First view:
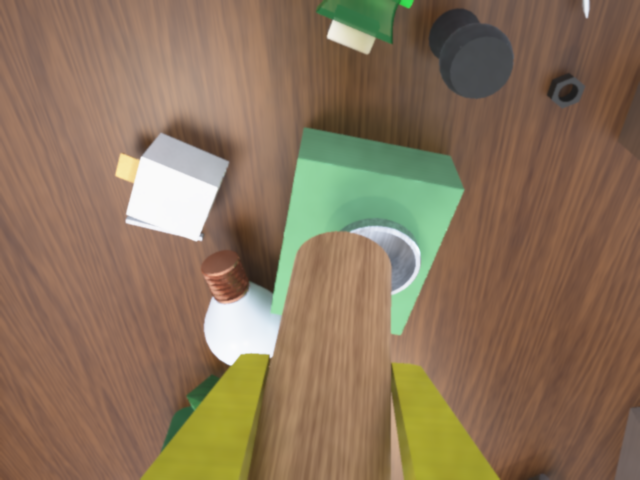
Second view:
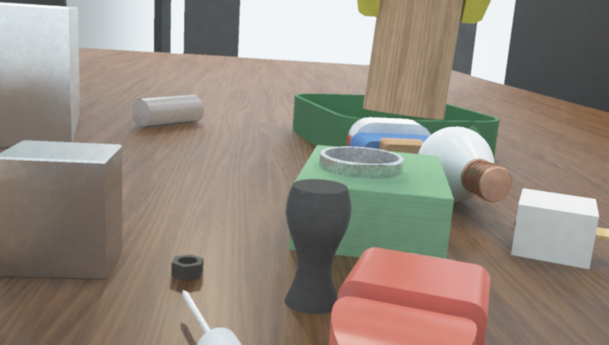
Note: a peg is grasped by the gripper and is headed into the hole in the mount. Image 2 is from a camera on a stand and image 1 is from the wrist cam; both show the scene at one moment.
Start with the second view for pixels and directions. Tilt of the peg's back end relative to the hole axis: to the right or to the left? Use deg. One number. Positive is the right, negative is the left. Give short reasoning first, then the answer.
Tip at [402, 113]
30 mm back along its center line: [415, 35]
If it were straight, that would be at [411, 34]
The difference has a component of 4.4 px to the right
At about 2.67 px/mm, that's 4.4 / 2.67 = 1.6 mm
Its back end leans asin(1.6 / 30) = 3° that way, so its tip points to the left
Answer: 3

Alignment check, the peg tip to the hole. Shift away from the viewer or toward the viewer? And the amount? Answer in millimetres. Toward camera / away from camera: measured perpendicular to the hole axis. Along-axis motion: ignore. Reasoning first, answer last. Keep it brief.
The second view: tip at [402, 113], hole at [361, 155]
The first view: tip at [342, 267], hole at [373, 264]
Let g be the gap along the axis, d the offset away from the second view's camera, and s the offset to the right in the second view
s ≈ 14.8 mm
In the second view it looks 17.4 mm out along the axis: 0.98 g + 0.2 d - 0.01 s = 17.4
In the first view it looks 0.3 mm out along the axis: 0.64 g + 0.73 d - 0.24 s = 0.3
Solving: g = 20.5 mm, d = -12.7 mm
Answer: away, 12.7 mm

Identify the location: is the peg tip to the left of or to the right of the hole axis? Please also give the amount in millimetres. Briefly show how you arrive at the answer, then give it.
Tip at [402, 113], hole at [361, 155]
Gap along the axis ≈ 20.5 mm
Pushed straight in, it lands at [397, 165]
Its miss has a component of 36.7 px to the right
Scale that way ≈ 2.48 px/mm
Offset = 36.7 / 2.48 = 14.8 mm
Answer: right, 14.8 mm

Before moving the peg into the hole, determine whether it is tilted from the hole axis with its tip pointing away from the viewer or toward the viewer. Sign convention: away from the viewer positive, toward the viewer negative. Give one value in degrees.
-6
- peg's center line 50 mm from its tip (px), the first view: [325, 416]
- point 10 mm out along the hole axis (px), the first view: [375, 282]
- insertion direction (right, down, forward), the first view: [0.05, -0.58, 0.81]
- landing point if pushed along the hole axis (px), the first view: [342, 230]

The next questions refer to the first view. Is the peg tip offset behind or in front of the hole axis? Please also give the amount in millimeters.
in front, 16.3 mm
